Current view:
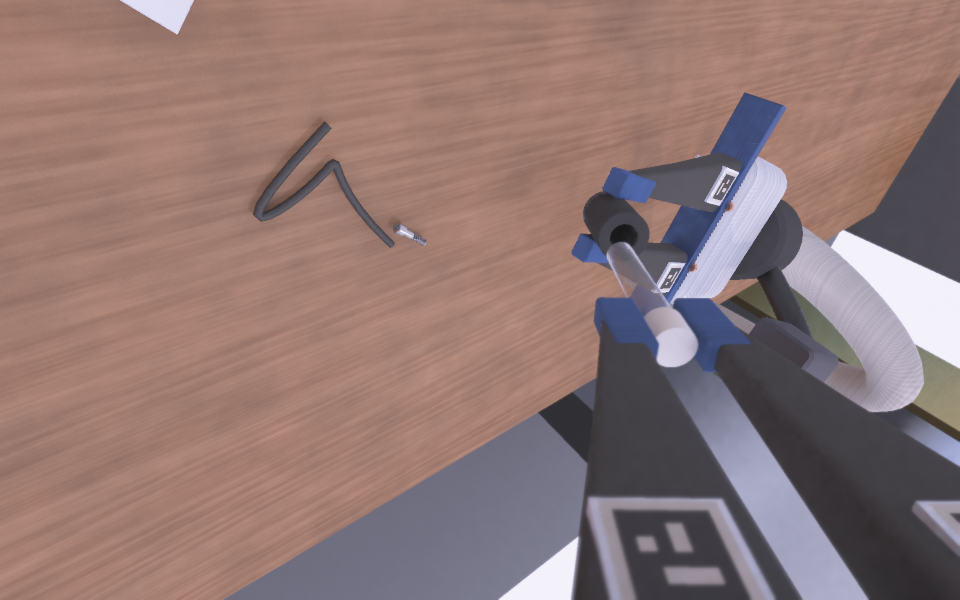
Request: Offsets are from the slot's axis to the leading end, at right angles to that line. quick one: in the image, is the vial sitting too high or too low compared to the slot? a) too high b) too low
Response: b
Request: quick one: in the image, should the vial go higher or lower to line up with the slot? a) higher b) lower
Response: a
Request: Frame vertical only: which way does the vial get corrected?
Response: Toward the top
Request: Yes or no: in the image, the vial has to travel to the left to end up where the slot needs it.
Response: No
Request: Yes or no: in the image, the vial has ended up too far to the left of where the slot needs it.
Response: Yes
